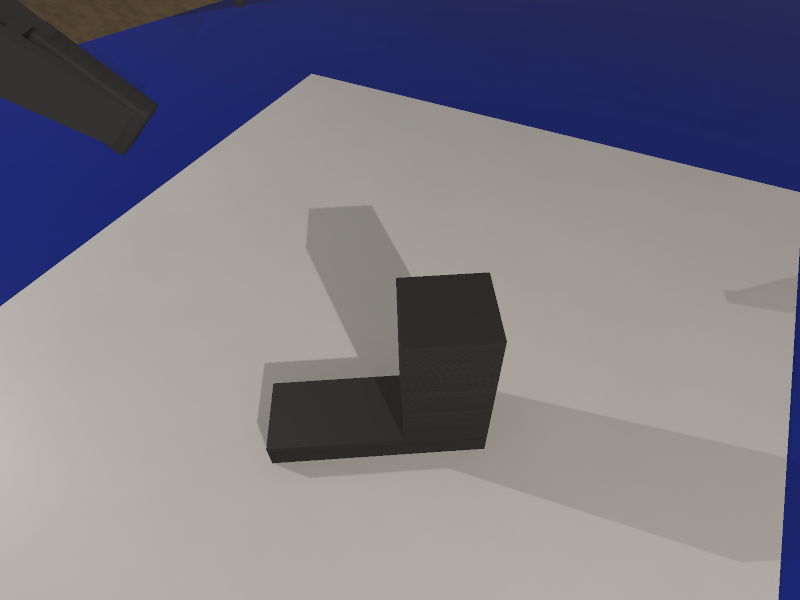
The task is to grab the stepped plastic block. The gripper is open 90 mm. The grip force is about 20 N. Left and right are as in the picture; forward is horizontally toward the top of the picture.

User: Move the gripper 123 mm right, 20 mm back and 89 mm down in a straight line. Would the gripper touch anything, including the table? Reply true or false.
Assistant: true
